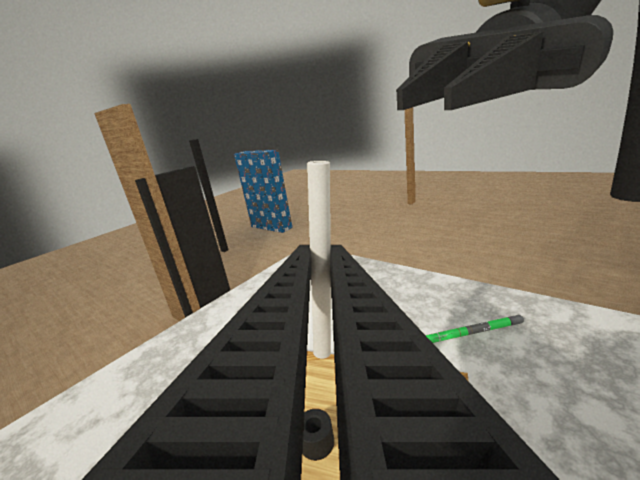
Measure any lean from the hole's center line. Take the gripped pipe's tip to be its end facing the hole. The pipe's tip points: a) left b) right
a
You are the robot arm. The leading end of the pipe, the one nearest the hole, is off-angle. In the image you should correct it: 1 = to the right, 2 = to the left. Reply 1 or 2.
1
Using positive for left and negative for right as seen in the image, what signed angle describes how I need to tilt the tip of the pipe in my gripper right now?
-7°
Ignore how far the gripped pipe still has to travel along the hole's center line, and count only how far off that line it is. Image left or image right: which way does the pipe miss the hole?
Image right
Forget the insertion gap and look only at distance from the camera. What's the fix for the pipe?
Move it toward the camera.
